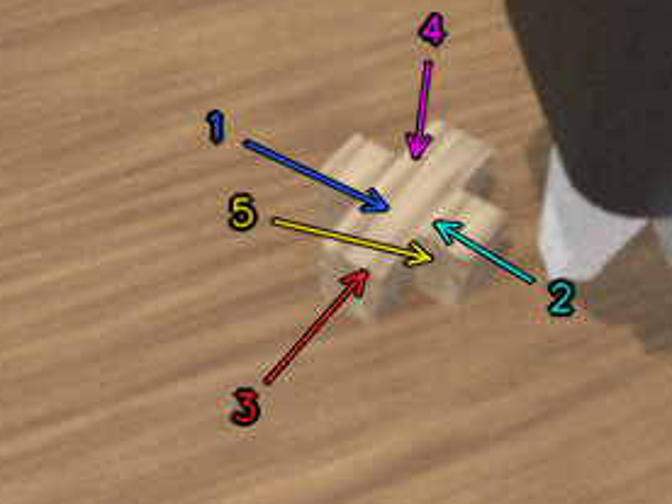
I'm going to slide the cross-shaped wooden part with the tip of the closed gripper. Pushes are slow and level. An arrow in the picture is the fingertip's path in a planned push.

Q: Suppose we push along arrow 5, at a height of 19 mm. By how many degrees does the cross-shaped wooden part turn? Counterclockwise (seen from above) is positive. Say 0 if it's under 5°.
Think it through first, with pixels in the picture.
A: The push goes from (274, 221) to (429, 258).
In the picture, it goes mostly right.
The center of mass is at (406, 221). Projected to the push's height, it's at (407, 215).
The push's line passes below the center of mass.
Pushing right, below the center of mass, turns it counterclockwise.
Answer: 38
